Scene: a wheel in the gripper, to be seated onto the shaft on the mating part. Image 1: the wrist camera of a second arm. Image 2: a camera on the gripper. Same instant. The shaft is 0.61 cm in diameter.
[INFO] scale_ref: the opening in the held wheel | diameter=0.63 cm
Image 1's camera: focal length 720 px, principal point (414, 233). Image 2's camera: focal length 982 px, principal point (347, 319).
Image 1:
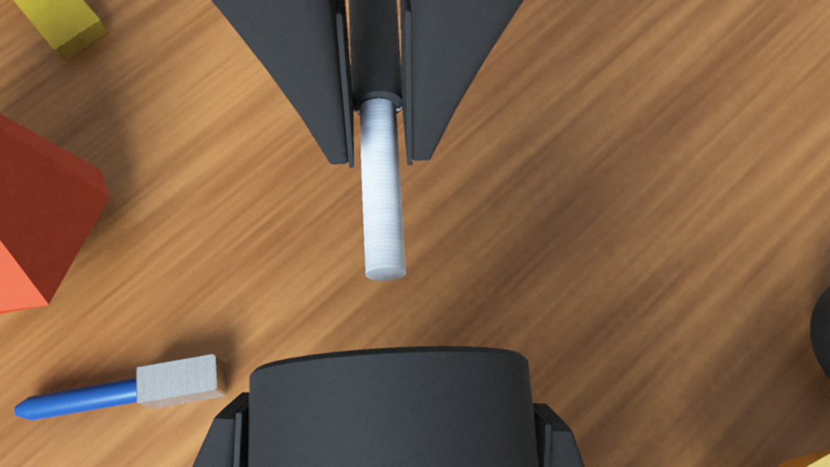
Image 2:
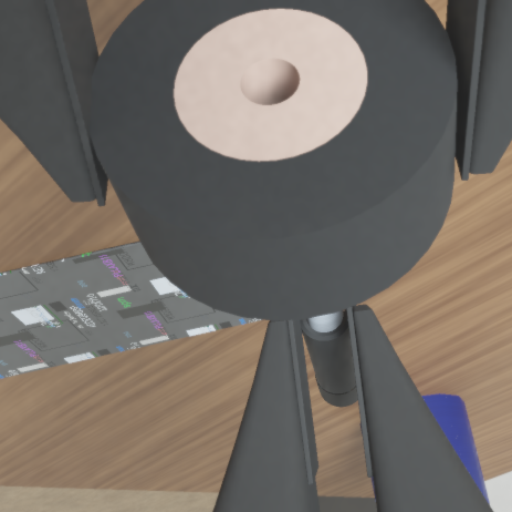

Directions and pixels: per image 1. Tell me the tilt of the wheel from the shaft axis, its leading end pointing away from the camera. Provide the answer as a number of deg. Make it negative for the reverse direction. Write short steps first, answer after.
If it were straight, the wheel would be seen about 79° from end-on
It's seen about 84° from end-on
Its tail end leans 84 - 79 = 5° further from the camera, so its leading end points nearer to the camera
Final answer: -5
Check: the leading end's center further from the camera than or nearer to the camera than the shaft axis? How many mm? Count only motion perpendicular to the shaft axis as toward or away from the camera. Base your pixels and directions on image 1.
0.0 mm
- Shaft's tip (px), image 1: (385, 274)
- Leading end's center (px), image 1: (389, 365)
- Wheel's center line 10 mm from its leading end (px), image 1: (393, 438)
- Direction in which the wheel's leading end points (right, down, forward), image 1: [-0.06, -0.96, 0.29]
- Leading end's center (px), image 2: (292, 180)
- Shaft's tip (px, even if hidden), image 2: (304, 232)
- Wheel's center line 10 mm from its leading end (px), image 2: (280, 127)
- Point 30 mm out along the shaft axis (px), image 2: (272, 101)
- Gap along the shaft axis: 13.7 mm
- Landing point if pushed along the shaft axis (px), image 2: (304, 232)
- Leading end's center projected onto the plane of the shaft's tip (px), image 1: (385, 274)
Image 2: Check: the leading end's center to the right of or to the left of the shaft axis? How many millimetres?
0.1 mm right
